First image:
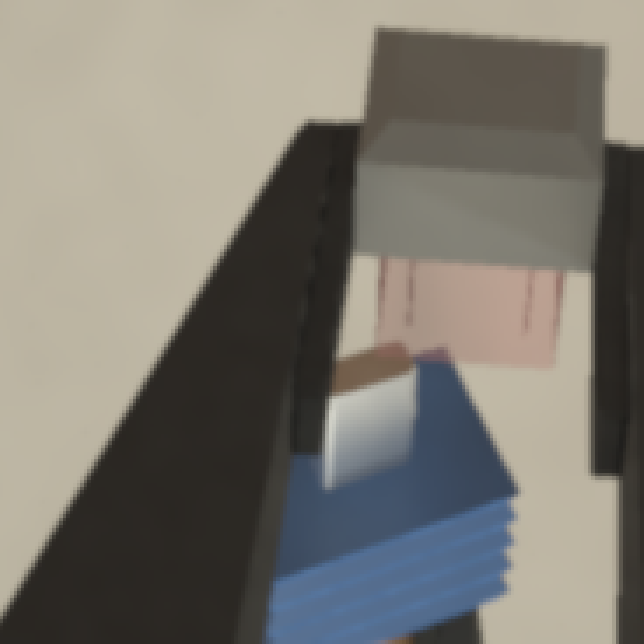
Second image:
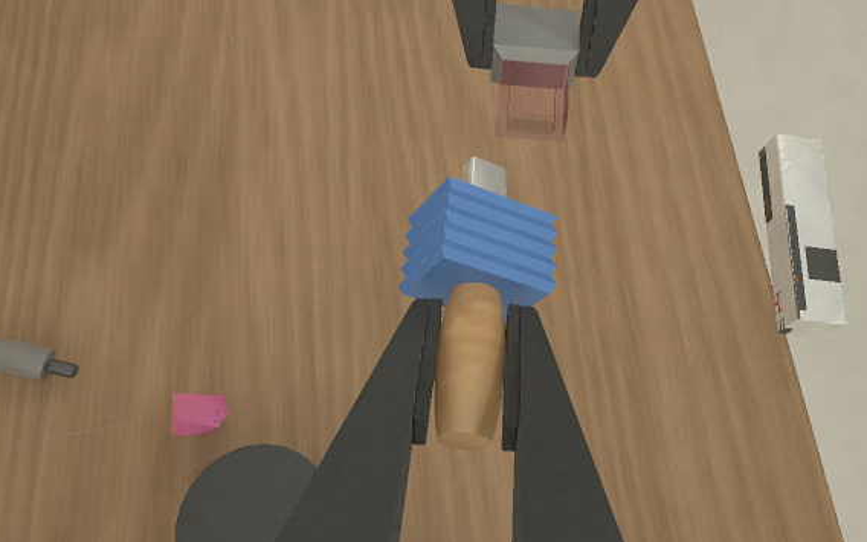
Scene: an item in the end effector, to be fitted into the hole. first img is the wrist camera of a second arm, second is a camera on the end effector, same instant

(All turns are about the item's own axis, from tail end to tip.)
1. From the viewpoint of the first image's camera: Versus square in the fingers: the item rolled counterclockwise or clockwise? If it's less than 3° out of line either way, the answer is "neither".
counterclockwise
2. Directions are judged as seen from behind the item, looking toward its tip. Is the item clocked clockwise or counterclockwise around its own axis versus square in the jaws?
clockwise
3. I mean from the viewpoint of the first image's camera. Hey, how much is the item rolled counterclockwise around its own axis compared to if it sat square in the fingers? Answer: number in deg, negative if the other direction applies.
27
